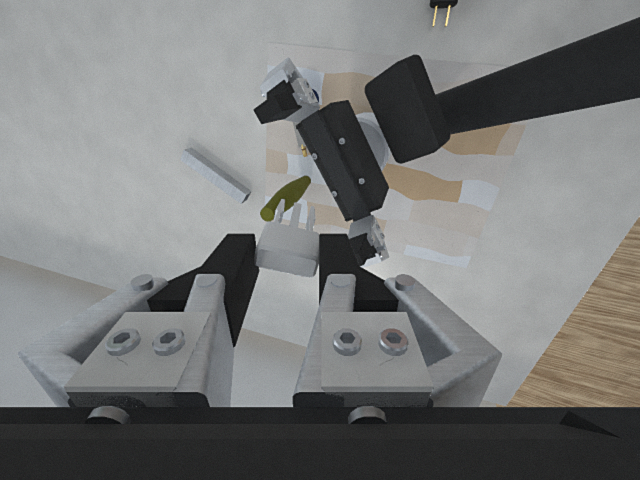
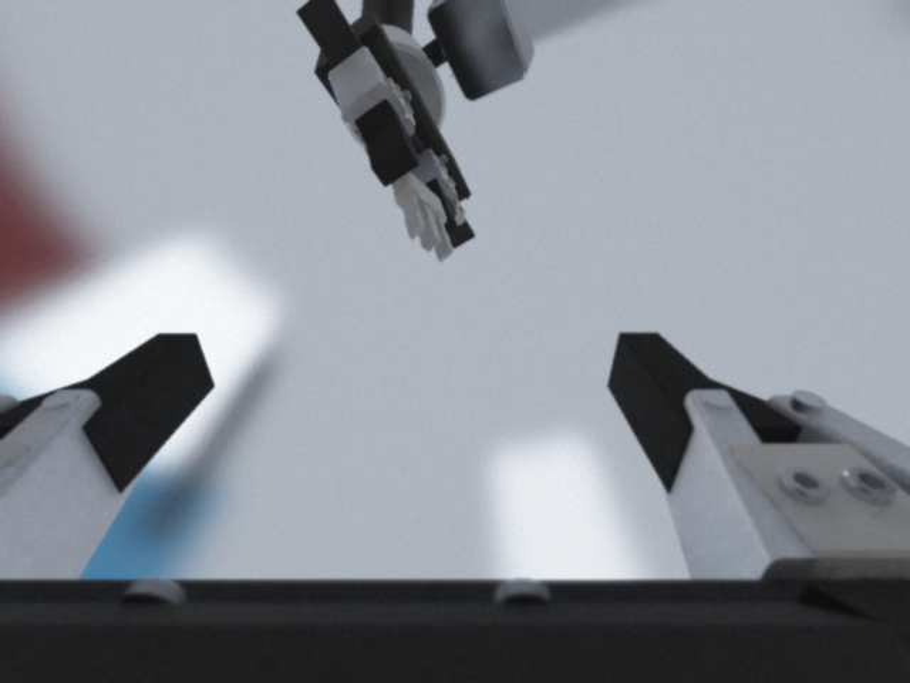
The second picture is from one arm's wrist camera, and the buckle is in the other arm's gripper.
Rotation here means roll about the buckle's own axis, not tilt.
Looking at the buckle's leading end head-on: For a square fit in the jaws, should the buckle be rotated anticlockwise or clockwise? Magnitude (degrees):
Clockwise, 14.4°
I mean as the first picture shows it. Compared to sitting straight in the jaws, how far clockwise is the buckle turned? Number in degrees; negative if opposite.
+14.4
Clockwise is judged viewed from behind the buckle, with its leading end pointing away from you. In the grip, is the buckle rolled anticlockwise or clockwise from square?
Clockwise
